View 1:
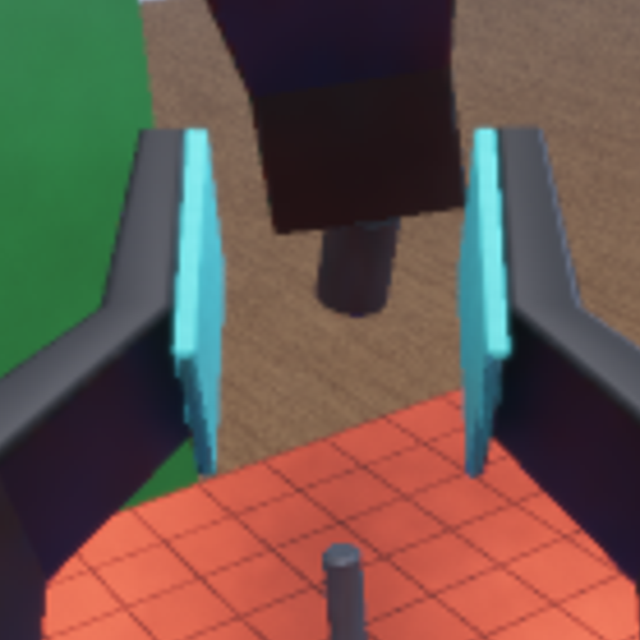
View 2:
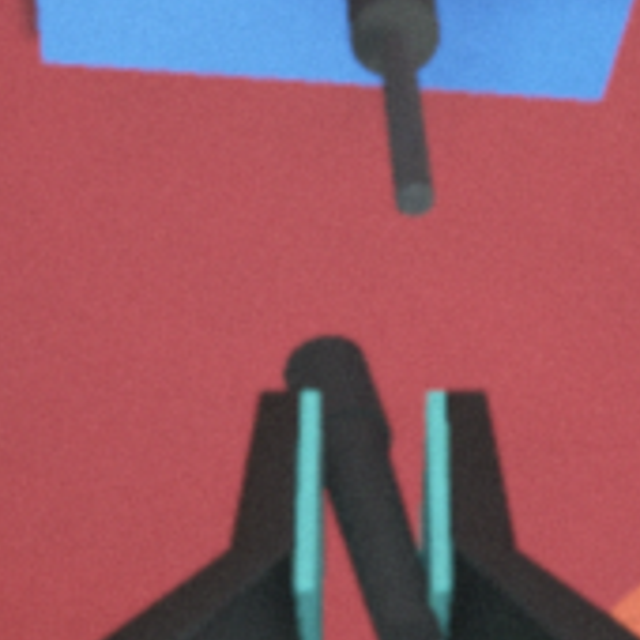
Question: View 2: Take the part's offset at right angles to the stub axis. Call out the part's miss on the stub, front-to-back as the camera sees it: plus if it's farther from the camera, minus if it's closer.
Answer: -4.2 mm

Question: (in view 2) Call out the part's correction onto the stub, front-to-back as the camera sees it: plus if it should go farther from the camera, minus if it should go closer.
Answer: +4.2 mm

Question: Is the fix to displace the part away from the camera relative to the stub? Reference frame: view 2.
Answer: Yes

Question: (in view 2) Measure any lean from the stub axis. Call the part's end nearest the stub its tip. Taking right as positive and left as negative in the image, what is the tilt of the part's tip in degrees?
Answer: -9°

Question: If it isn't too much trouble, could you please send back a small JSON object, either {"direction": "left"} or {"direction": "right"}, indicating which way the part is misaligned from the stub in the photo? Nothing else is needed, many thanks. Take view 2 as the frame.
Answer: {"direction": "left"}

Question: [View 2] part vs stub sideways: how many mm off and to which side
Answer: 12.1 mm, left

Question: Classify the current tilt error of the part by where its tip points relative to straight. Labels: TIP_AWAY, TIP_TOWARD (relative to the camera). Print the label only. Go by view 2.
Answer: TIP_AWAY

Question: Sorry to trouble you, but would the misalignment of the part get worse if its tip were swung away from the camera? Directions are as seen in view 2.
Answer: Yes
